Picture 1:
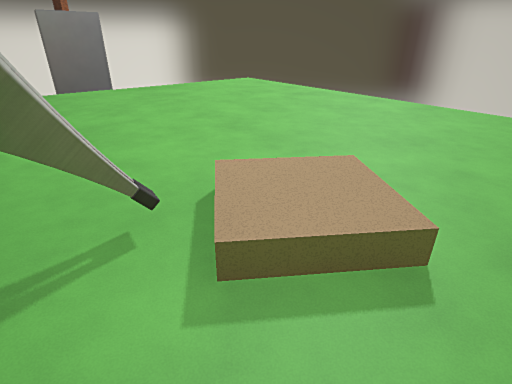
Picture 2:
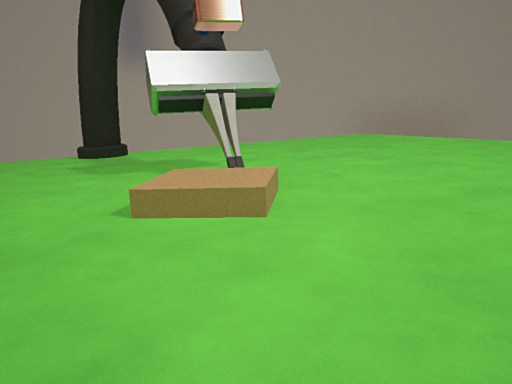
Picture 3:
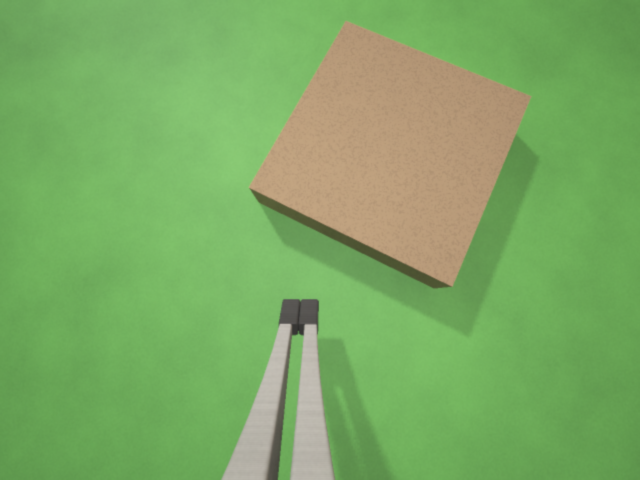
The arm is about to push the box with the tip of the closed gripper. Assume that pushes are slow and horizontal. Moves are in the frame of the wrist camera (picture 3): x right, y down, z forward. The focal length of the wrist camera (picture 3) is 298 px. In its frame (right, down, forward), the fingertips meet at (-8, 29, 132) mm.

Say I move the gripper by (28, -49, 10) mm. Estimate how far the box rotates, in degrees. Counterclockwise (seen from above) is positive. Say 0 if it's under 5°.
0

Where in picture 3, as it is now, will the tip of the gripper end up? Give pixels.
(361, 196)

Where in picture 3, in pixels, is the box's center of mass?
(388, 151)

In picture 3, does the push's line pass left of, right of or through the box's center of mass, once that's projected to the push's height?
Through it
